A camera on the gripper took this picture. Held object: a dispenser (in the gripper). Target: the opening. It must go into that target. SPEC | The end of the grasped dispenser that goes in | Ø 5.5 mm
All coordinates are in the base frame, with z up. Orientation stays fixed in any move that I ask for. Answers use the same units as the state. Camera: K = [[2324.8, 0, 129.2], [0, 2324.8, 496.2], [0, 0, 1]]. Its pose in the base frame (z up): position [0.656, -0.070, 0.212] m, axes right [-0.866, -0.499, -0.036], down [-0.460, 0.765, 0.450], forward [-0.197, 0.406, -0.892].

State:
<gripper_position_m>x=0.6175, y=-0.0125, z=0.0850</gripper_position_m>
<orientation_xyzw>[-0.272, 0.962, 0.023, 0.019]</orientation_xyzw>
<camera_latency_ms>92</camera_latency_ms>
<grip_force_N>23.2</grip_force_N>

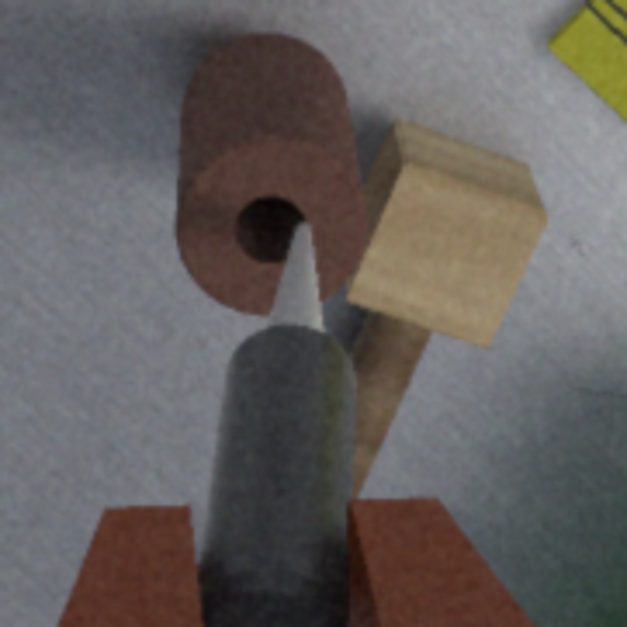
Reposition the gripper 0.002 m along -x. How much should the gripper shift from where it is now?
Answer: x=-0.0020, y=0.0000, z=0.0000

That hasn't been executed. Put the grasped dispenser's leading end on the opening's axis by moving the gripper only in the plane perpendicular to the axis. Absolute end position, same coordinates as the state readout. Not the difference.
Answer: x=0.6197, y=-0.0110, z=0.0850

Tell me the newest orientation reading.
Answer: [-0.272, 0.962, 0.023, 0.019]
